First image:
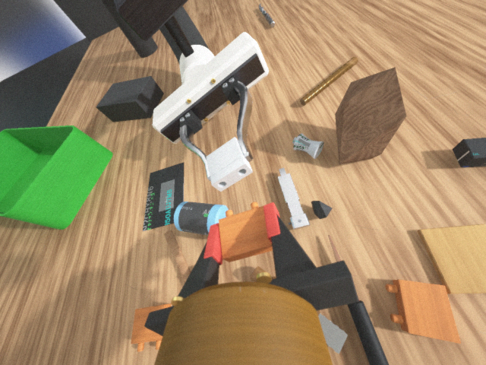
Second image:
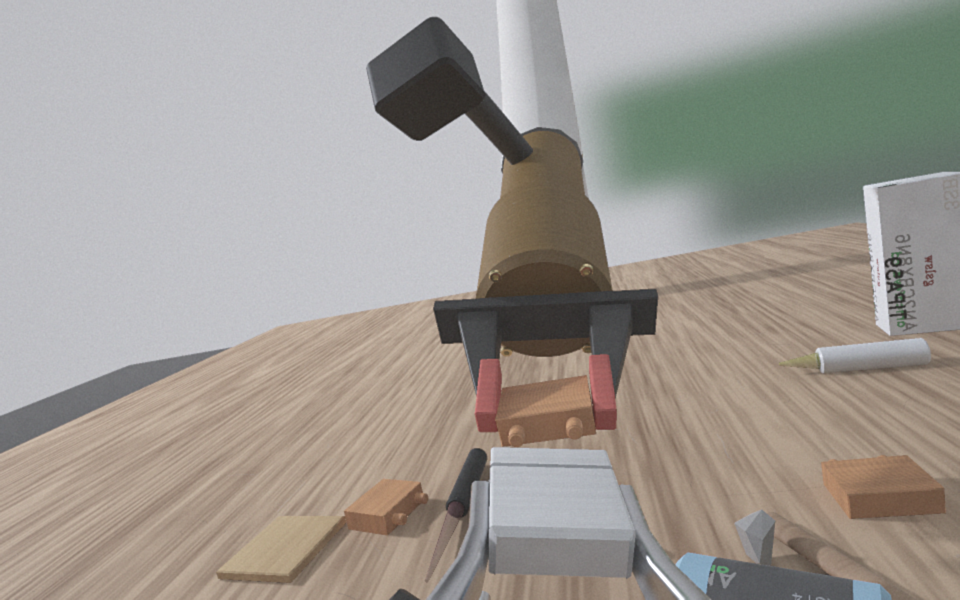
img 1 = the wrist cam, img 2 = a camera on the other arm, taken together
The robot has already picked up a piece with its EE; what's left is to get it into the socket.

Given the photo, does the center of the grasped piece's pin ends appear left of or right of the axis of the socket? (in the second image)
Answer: Right

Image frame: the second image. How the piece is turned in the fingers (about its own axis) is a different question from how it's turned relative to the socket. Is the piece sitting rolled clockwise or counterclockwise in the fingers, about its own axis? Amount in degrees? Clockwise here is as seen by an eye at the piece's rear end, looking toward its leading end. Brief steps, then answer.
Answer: Across its leading end, its midline runs from (508, 442) to (582, 432)
Square in the fingers, that would run from (507, 437) to (583, 436)
So it's rolled about 7° clockwise
So: 7° clockwise

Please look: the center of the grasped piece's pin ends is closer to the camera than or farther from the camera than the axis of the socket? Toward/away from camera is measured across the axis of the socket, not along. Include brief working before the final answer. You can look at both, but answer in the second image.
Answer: The second image: leading end at (545, 437), socket at (547, 469)
The first image: leading end at (241, 207), socket at (232, 178)
Let g be the gap along the axis, d the offset away from the second image's camera, and s the offset to the right in the second image
s ≈ 0.7 mm
In the second image it looks 9.3 mm out along the axis: 0.54 g - 0.84 d = 9.3
In the first image it looks 20.4 mm out along the axis: 0.75 g + 0.64 d + 0.14 s = 20.4
Solving: g = 23.6 mm, d = 4.1 mm
So: Farther

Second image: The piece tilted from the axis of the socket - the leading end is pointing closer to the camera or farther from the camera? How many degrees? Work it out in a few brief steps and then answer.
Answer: Leading end at (545, 437)
30 mm back along its center line: (546, 395)
If it were straight, that would be at (538, 395)
The difference has a component of 1.6 px farther from the camera
At about 2.57 px/mm, that's 1.6 / 2.57 = 0.6 mm
Its rear end leans asin(0.6 / 30) = 1° that way, so its leading end points closer to the camera
So: 1° closer

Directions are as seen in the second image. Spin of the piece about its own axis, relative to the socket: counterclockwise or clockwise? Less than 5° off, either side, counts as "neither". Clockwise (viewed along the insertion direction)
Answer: Clockwise

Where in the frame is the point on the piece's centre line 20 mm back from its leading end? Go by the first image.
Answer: (246, 235)

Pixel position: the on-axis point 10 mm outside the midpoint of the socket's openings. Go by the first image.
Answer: (235, 188)

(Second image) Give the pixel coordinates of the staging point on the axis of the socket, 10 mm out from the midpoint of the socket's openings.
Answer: (544, 449)

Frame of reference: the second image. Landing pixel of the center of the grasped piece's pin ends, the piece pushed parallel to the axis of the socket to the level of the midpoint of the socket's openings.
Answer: (552, 481)

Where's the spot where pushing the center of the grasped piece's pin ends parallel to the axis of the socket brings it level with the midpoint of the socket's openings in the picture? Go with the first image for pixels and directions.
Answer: (233, 181)

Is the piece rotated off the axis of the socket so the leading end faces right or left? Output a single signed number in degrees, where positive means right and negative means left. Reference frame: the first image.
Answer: +5

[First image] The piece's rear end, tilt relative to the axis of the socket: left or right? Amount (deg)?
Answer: 5° left
